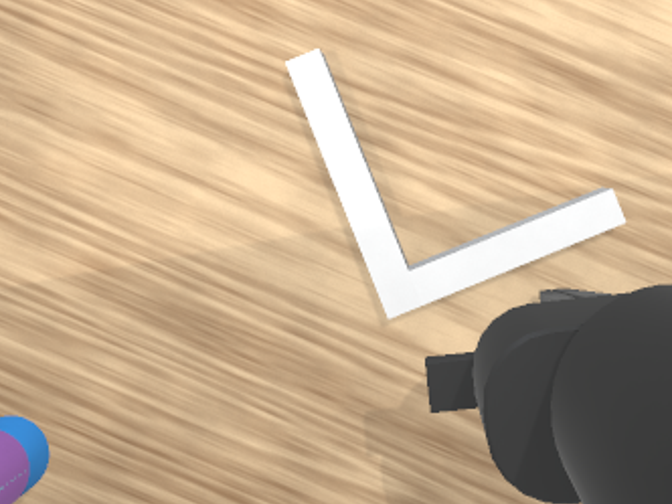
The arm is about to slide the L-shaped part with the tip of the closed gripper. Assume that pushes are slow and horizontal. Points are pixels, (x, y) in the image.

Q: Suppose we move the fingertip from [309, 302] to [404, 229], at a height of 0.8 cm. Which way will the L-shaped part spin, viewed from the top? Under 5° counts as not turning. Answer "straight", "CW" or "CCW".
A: straight
